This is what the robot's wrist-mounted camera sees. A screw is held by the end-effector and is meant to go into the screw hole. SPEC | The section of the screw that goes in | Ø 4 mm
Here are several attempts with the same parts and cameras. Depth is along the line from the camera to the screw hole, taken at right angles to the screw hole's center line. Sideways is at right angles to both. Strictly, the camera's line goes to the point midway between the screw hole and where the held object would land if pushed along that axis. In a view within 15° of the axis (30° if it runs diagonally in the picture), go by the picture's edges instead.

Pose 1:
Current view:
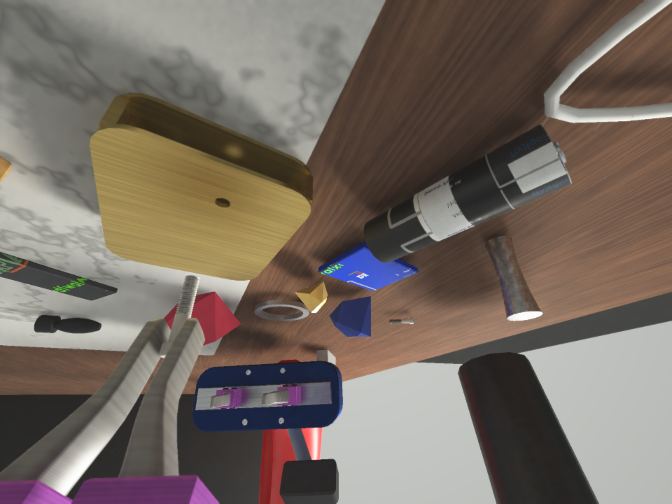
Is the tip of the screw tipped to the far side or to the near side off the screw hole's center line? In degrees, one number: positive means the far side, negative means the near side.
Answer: 0.0
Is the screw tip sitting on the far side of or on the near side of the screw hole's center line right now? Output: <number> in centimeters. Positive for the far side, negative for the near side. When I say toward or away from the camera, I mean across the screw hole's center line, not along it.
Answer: +0.22
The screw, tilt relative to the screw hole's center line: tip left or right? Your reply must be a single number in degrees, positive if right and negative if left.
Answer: 0.0
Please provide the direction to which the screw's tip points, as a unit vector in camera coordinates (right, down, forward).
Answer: [-0.03, -0.87, 0.50]

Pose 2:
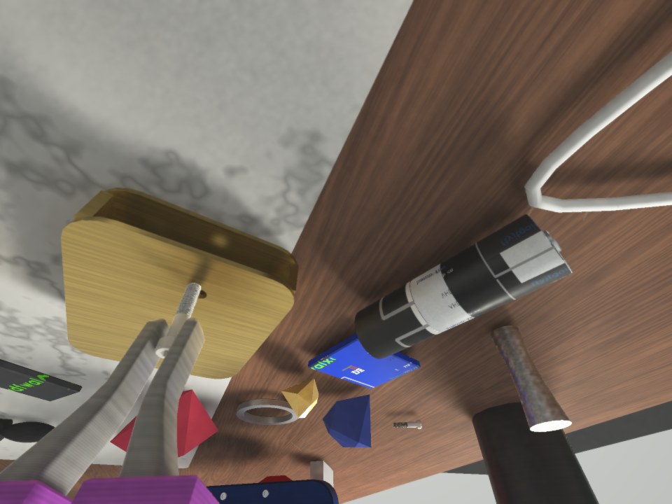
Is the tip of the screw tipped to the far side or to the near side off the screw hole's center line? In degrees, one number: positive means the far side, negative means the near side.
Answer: +4.0
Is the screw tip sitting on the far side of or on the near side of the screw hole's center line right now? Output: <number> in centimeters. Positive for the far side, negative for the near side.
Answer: -0.34
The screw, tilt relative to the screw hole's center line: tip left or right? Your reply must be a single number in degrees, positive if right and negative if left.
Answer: -1.8
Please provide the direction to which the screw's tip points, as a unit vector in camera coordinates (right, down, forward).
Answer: [-0.09, -0.66, 0.75]

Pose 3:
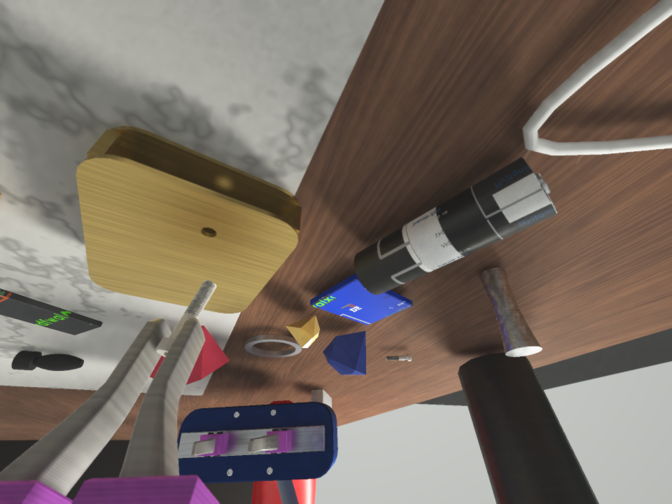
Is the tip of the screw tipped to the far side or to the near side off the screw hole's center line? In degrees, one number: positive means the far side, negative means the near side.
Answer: +0.1
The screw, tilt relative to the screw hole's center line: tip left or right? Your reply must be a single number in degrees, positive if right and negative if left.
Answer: +13.2
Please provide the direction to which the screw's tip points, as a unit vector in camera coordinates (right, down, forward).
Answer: [0.18, -0.72, 0.67]

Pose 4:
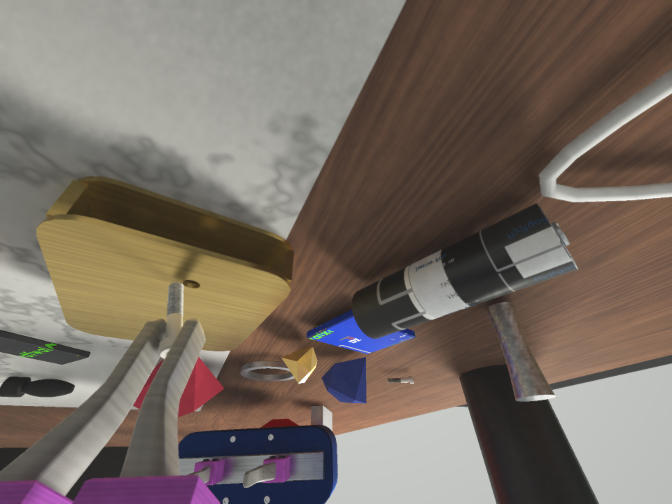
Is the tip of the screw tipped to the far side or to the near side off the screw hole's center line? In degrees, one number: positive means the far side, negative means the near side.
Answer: +15.3
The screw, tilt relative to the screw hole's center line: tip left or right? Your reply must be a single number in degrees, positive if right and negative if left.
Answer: -12.0
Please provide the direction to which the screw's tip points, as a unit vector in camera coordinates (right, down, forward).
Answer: [-0.34, -0.68, 0.65]

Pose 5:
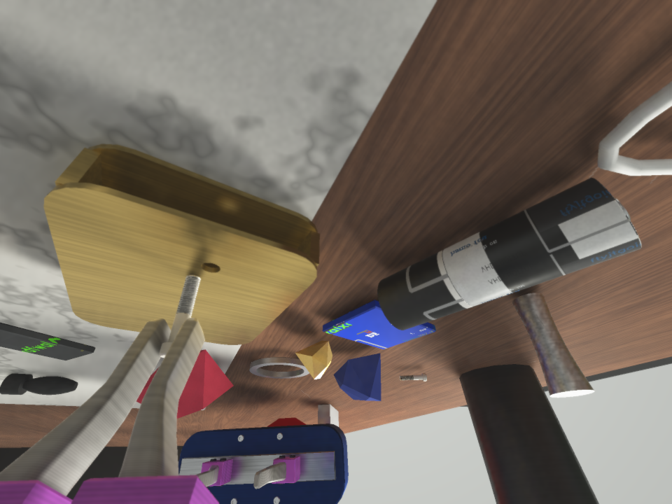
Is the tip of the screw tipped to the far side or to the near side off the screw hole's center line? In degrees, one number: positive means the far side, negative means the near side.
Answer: -6.0
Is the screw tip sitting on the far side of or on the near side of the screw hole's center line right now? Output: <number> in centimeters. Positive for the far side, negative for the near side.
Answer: +0.71
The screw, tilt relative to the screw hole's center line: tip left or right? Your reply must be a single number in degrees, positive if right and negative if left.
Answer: -2.7
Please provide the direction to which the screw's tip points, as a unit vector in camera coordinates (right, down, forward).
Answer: [-0.02, -0.86, 0.50]

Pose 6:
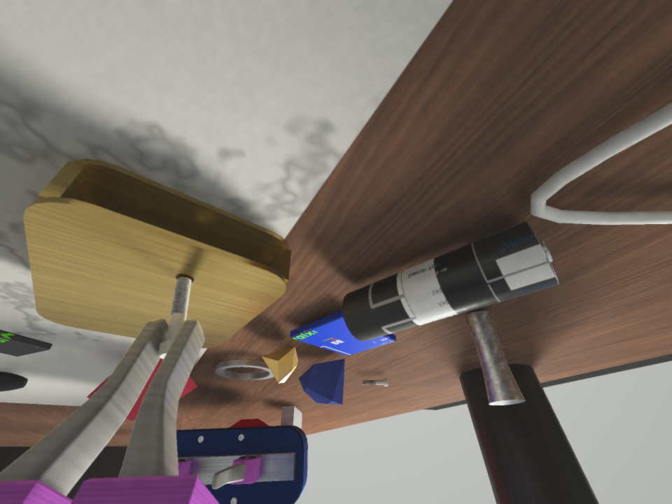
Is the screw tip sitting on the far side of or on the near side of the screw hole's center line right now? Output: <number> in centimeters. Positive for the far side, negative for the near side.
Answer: +0.01
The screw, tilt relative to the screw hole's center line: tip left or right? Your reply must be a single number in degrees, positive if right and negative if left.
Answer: -8.1
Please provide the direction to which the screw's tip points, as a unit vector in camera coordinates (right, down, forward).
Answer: [-0.18, -0.80, 0.57]

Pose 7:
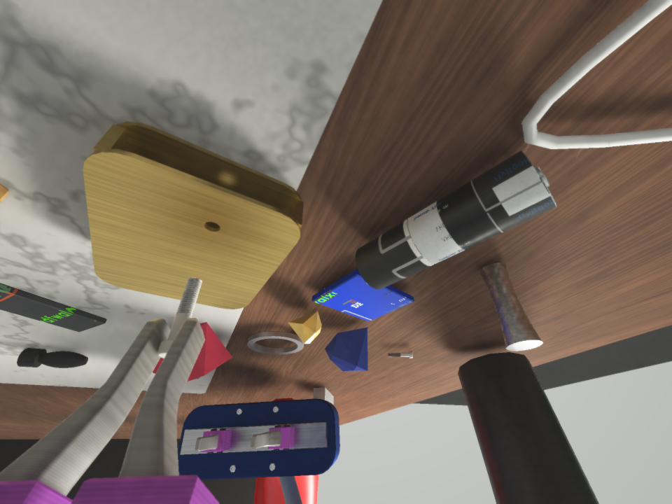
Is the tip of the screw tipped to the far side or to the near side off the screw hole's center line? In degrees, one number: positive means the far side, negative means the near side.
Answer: 0.0
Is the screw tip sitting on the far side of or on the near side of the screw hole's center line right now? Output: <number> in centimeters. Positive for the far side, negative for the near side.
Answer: 0.00
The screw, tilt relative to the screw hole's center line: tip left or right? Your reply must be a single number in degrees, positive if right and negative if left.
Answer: 0.0
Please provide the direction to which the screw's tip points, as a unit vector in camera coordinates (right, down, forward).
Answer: [-0.03, -0.80, 0.60]
